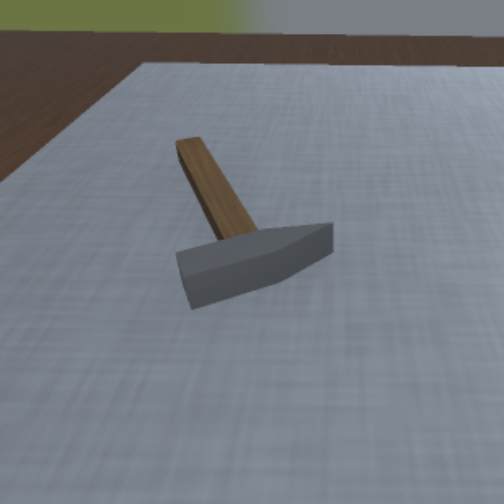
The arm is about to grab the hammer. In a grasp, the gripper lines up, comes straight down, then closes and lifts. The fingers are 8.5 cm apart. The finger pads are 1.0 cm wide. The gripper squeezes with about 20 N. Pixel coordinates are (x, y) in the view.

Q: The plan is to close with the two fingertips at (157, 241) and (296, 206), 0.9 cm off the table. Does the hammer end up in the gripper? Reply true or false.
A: true
